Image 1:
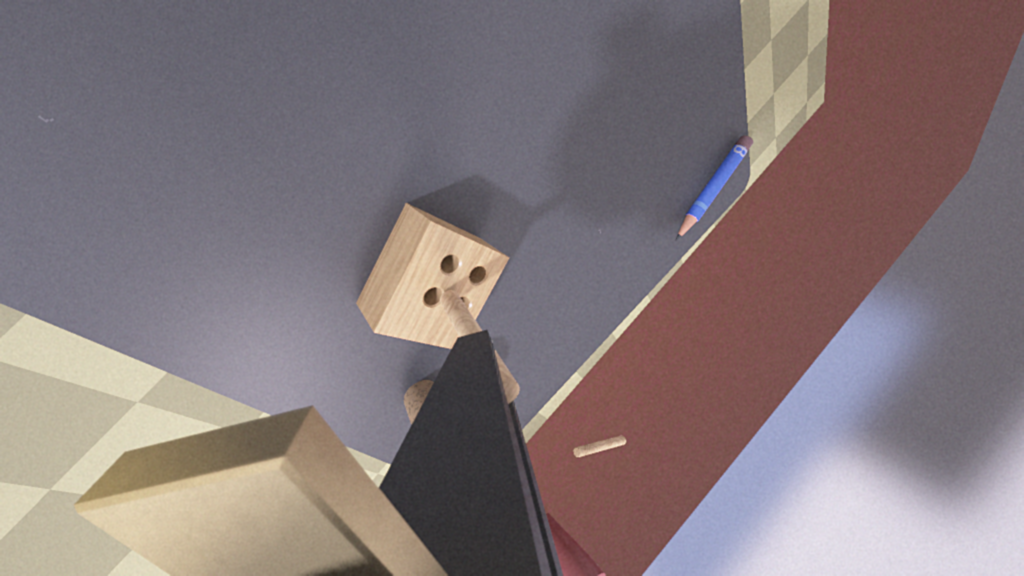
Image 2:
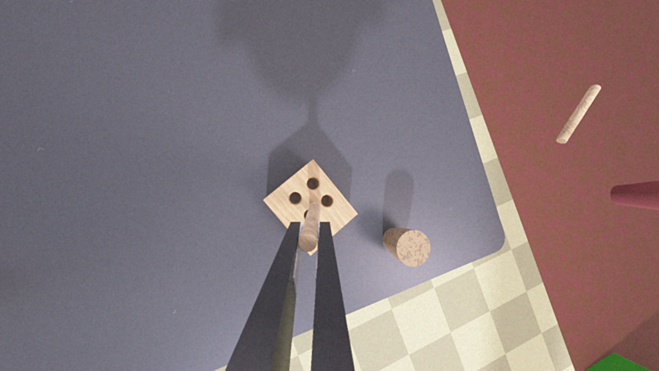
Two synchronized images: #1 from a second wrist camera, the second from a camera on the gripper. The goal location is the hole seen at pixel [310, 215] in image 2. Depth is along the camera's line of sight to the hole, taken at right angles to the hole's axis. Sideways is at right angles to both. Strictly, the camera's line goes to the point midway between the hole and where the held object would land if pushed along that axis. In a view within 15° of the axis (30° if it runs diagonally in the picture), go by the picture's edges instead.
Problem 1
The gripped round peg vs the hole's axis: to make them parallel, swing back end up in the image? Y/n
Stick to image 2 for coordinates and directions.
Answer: yes

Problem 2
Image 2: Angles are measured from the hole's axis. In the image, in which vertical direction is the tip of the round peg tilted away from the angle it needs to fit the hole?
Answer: Up

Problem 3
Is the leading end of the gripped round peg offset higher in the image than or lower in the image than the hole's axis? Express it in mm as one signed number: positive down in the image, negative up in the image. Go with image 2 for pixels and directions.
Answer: -5

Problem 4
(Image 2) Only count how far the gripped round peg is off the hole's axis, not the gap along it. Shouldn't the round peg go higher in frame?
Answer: No

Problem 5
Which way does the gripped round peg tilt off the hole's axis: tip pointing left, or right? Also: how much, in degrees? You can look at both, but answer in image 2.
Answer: right, 9°

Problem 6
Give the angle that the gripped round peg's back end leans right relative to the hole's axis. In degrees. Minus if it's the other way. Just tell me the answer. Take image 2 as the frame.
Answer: -9

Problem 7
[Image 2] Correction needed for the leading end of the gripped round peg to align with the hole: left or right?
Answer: left

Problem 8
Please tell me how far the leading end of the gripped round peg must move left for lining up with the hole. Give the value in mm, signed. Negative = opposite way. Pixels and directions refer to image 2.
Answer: 3
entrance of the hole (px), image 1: (433, 297)
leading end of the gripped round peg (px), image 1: (449, 298)
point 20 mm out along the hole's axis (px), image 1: (455, 320)
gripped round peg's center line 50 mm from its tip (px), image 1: (488, 362)
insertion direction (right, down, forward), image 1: [-0.55, -0.42, 0.72]
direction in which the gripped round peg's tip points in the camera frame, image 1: [-0.37, -0.36, 0.86]
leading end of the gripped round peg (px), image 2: (315, 207)
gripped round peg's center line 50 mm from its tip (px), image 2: (310, 231)
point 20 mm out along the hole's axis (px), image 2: (313, 218)
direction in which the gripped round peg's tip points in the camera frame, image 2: [0.00, -0.13, 0.99]
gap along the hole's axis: 2 mm
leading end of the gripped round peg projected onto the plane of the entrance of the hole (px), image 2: (314, 207)
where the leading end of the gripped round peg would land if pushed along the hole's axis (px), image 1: (447, 296)

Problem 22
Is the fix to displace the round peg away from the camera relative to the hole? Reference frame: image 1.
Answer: No

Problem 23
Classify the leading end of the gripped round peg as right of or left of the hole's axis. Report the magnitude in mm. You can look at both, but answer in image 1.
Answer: right, 4 mm

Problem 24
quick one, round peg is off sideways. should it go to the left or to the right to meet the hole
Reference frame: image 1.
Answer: to the left
